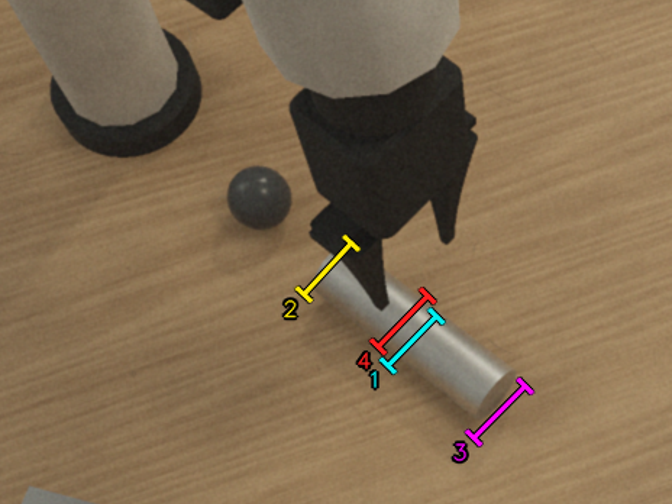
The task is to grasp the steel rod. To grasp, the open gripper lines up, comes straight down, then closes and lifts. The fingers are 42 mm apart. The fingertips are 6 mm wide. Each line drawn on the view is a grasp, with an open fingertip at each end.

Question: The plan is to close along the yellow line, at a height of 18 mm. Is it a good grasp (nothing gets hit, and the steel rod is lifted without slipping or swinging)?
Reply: No
